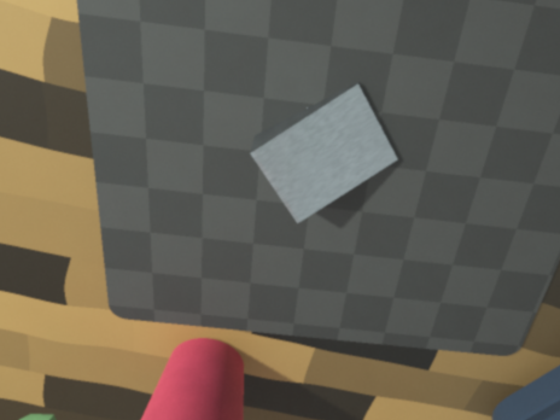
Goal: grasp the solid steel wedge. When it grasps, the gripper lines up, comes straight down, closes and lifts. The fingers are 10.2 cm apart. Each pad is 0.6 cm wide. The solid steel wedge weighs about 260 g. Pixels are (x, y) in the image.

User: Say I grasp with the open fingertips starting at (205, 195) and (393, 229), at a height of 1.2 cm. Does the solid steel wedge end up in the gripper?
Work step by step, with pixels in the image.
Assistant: Way in: clear.
The fingers overlap it by 0.8 cm from their tips.
They only catch its edge, so the first finger pushes it aside.
Answer: No
